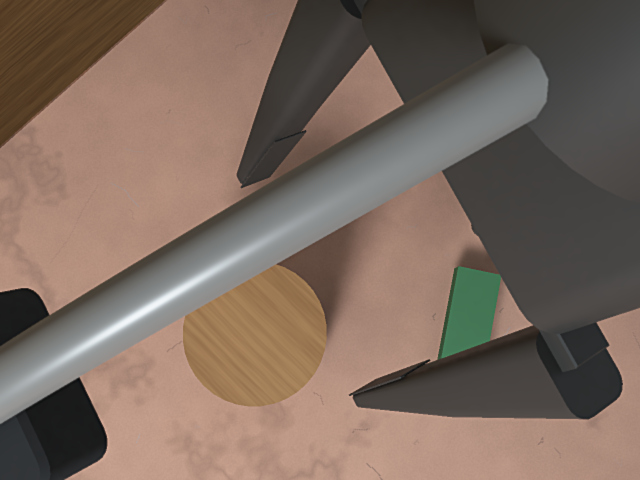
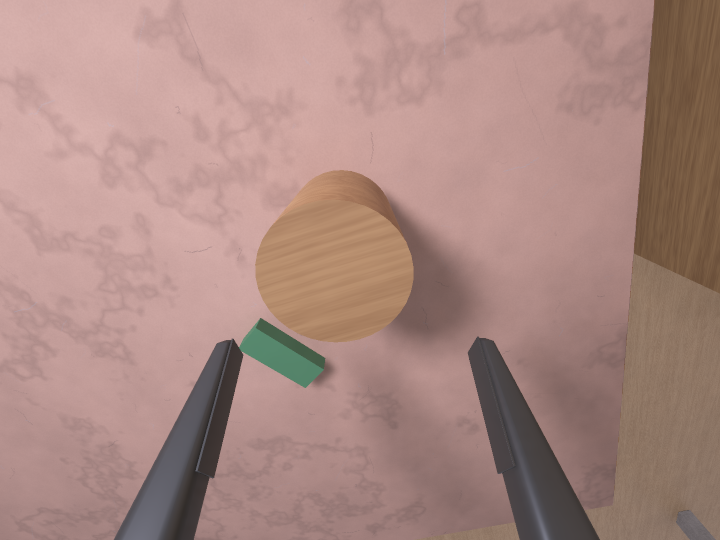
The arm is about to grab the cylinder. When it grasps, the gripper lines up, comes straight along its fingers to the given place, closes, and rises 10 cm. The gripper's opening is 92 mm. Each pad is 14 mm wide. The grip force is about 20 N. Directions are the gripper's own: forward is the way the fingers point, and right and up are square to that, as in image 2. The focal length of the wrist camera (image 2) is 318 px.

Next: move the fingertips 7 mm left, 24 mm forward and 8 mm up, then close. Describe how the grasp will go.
It's held firmly, and lifts cleanly.
